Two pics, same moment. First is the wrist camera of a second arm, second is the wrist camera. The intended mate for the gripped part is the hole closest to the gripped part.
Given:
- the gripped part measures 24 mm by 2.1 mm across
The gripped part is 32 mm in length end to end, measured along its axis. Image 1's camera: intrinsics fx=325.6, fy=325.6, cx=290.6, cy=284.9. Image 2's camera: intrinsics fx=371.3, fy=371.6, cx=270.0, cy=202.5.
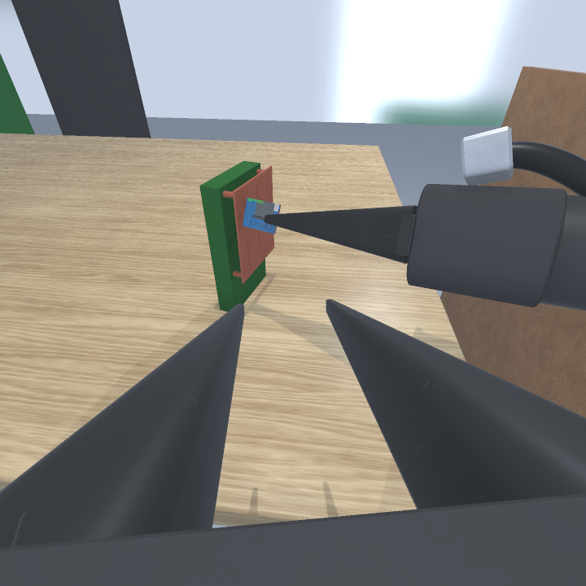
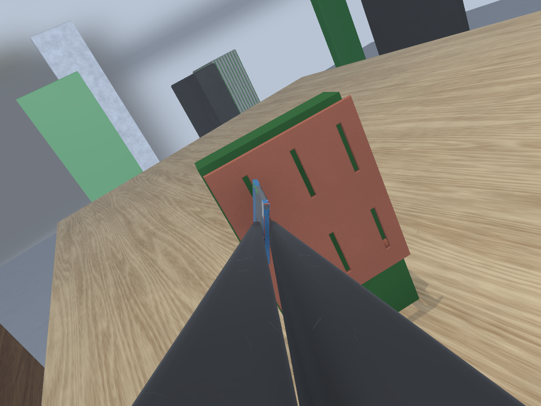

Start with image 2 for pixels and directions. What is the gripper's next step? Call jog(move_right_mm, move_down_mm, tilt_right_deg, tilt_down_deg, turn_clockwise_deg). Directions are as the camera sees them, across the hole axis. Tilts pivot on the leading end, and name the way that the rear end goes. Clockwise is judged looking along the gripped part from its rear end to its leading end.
jog(1.1, -2.0, 6, -3, -25)
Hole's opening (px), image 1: [245, 209]
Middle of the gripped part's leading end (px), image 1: [245, 211]
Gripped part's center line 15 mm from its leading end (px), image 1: [260, 215]
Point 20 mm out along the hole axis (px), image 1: [266, 213]
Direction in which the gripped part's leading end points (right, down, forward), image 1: [-0.89, -0.28, 0.37]
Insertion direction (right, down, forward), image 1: [-0.93, -0.22, 0.29]
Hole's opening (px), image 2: [257, 200]
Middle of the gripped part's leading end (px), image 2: [255, 205]
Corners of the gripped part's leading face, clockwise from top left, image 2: [252, 179], [257, 179], [258, 230], [253, 230]
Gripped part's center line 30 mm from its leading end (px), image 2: [266, 233]
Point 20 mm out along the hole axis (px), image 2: [269, 214]
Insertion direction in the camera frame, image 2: [-0.27, -0.28, 0.92]
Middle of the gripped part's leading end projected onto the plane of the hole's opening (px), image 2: [254, 205]
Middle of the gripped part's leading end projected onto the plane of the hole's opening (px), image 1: [244, 211]
